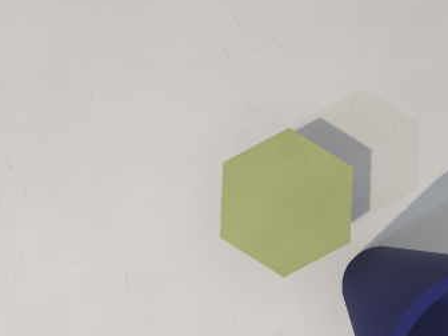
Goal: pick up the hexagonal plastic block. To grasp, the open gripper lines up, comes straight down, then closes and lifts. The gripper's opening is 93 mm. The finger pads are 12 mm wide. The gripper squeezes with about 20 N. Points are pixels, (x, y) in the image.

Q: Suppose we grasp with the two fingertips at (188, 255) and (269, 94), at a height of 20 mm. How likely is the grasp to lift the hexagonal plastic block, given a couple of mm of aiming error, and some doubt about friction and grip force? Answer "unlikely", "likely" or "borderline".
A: unlikely
